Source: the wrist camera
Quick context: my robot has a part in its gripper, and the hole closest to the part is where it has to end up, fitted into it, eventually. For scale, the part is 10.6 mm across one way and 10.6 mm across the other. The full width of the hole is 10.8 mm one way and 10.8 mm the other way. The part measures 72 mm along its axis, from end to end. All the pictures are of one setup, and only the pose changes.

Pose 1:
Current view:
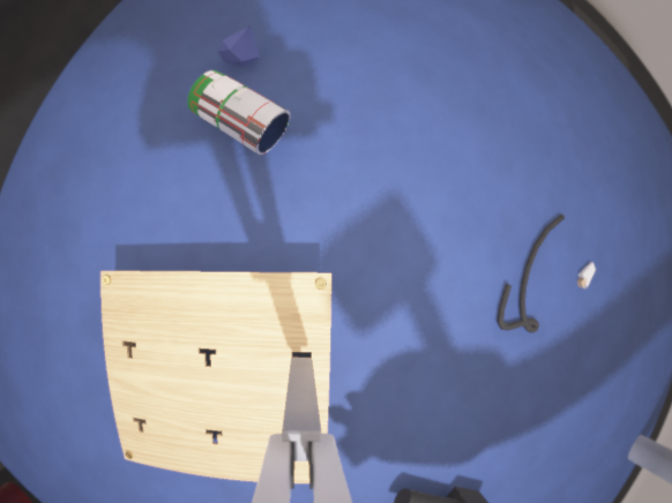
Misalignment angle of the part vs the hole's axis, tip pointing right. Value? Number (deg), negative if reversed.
0.2
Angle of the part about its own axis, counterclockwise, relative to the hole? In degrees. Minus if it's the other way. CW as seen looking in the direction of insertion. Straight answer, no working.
0.0
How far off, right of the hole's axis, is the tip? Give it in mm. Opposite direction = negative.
0
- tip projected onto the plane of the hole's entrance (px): (301, 361)

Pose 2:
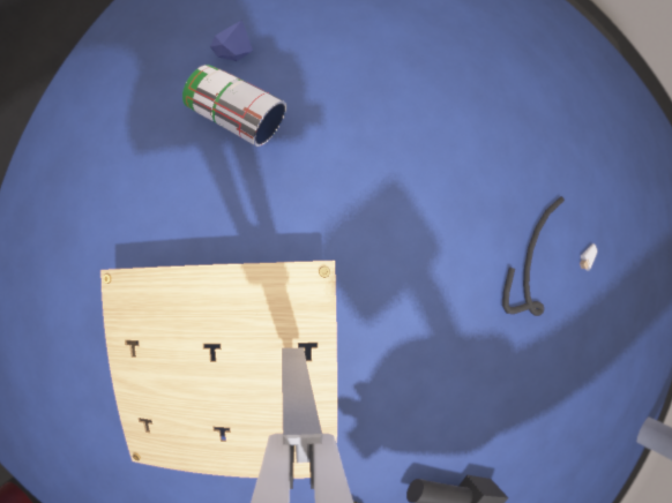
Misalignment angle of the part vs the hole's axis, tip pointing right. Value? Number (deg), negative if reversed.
-3.7
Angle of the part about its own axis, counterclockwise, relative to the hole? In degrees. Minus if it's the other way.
-1.7
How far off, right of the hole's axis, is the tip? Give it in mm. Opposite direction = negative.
-8
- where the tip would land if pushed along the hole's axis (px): (293, 352)

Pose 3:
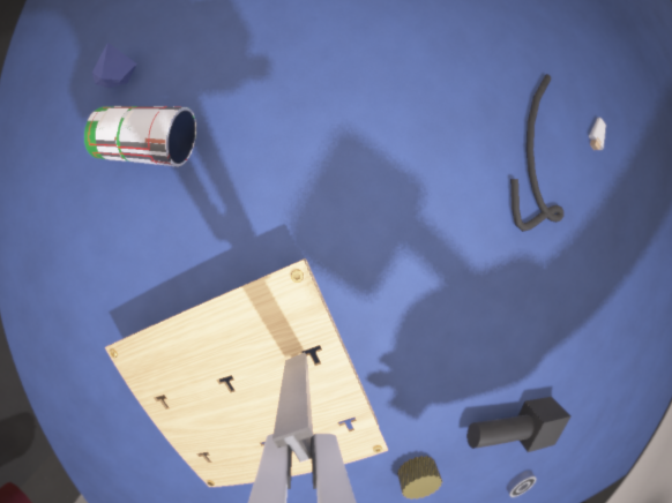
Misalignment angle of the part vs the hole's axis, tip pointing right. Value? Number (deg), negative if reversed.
-2.9
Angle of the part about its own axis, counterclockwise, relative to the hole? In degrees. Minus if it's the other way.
-0.4
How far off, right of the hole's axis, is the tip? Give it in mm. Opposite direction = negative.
-7
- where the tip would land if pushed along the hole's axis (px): (299, 361)

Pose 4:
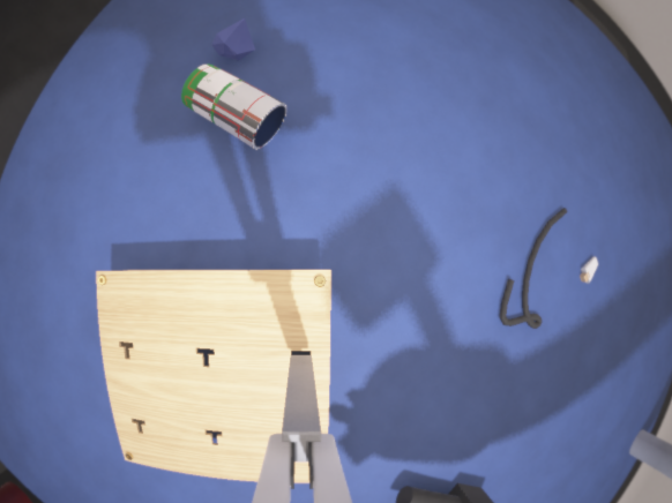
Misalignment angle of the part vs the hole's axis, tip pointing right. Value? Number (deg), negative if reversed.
0.0
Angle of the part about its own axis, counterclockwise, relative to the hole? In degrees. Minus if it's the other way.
0.0
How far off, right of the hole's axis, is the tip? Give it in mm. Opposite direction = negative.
0
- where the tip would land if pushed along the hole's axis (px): (301, 360)

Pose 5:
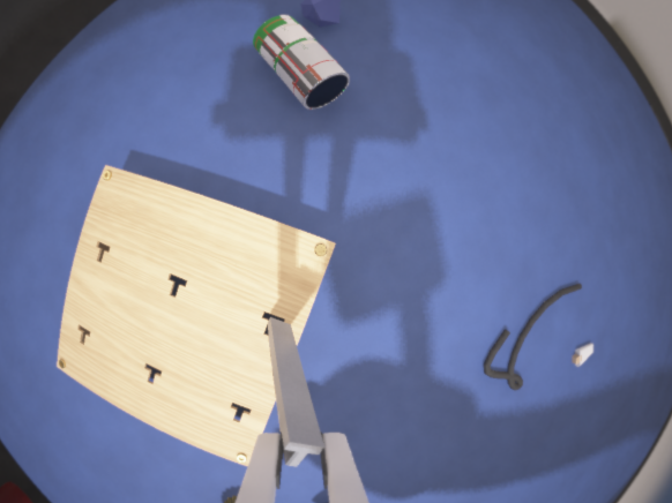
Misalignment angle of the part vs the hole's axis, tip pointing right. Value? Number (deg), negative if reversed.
-8.9
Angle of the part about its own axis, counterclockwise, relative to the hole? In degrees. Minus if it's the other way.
-4.0
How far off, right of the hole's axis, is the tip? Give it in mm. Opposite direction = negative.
3
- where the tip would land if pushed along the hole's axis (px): (276, 328)

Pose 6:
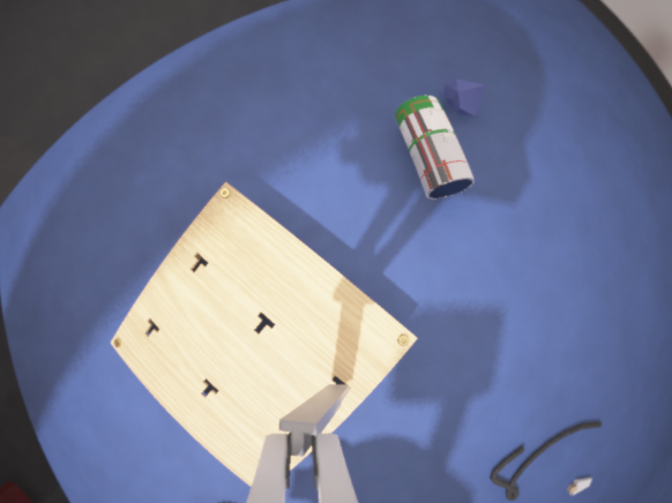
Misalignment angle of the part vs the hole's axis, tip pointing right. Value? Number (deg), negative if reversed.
8.7
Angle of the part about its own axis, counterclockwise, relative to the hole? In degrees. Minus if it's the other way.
40.0
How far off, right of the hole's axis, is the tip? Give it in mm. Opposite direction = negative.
1
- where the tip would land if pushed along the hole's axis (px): (339, 391)

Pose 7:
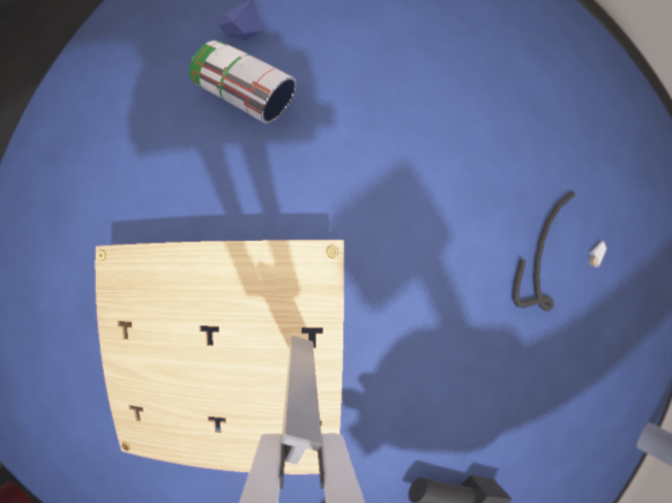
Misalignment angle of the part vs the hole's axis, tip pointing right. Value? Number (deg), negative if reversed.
0.1
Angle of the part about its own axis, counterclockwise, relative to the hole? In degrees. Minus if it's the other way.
-20.1
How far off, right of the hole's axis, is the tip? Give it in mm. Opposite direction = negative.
-7
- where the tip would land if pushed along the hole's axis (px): (298, 346)

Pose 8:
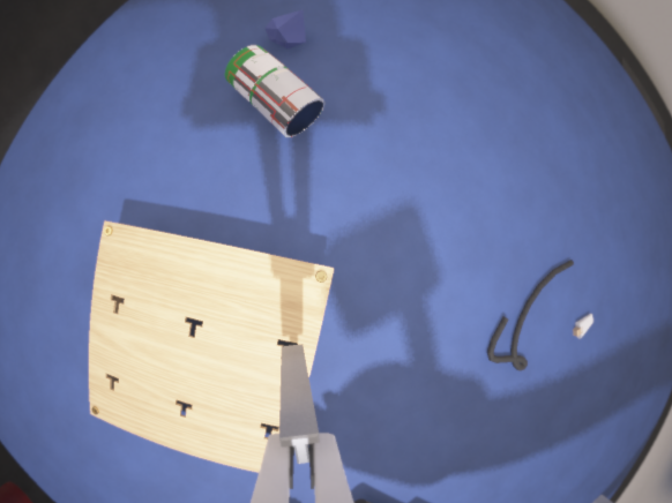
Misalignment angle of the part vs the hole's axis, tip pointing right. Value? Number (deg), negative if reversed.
-3.6
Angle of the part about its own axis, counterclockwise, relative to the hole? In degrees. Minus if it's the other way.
19.2
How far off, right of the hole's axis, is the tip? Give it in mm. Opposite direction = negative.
4
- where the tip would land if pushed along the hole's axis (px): (293, 349)
